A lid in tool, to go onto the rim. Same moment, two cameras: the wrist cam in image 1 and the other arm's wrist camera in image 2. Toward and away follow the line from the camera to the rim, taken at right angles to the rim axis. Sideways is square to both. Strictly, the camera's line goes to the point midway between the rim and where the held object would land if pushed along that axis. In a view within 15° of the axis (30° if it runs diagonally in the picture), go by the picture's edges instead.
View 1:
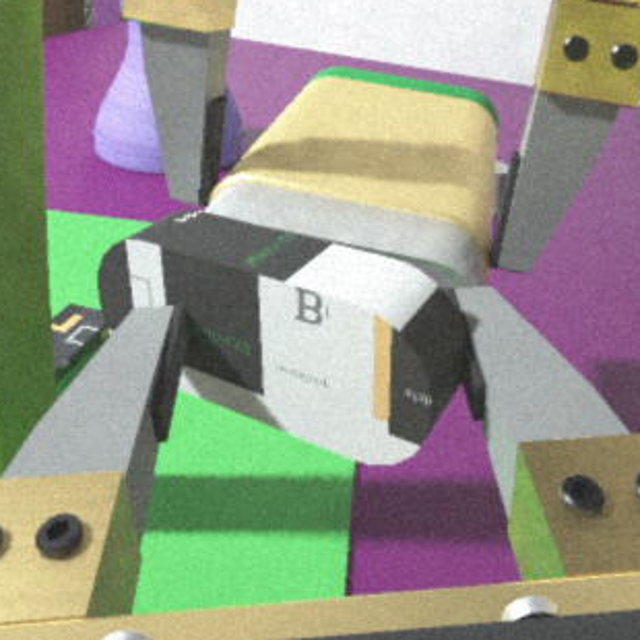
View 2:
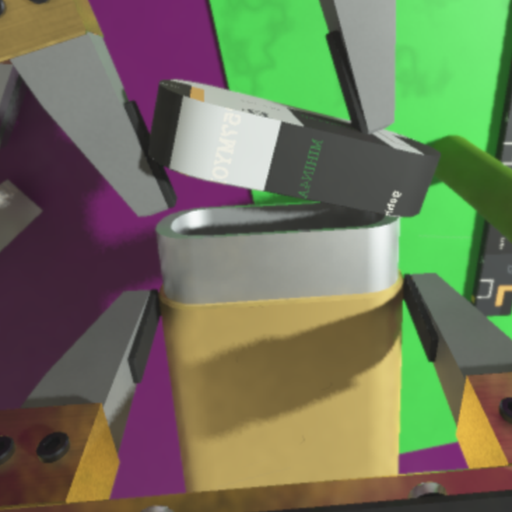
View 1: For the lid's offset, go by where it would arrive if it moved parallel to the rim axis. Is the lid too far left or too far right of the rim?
left

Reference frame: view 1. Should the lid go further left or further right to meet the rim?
right

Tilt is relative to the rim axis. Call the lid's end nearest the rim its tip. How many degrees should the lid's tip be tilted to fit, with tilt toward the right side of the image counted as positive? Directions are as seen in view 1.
-17°

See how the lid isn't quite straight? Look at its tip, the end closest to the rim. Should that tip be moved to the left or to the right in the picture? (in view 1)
Left

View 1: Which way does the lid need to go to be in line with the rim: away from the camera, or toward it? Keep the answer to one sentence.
It needs to go away from the camera.

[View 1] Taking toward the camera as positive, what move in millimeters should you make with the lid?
-1.7 mm

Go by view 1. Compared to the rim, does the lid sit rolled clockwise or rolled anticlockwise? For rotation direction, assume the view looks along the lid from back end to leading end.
Anticlockwise

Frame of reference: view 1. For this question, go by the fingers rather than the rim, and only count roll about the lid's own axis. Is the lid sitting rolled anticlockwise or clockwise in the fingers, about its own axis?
Clockwise
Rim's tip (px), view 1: (323, 288)
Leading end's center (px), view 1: (293, 303)
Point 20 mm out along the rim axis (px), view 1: (293, 358)
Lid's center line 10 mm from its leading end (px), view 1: (259, 333)
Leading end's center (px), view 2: (290, 179)
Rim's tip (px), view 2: (279, 217)
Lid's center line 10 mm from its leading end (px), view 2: (302, 135)
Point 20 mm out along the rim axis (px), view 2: (274, 132)
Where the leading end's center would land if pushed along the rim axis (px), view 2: (292, 220)
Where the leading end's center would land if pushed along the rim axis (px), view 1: (308, 273)

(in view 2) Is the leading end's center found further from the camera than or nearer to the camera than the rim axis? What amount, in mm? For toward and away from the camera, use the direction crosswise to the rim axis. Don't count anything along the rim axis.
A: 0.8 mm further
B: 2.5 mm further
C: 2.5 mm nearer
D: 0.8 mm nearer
C

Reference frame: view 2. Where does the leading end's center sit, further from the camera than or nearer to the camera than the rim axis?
Nearer
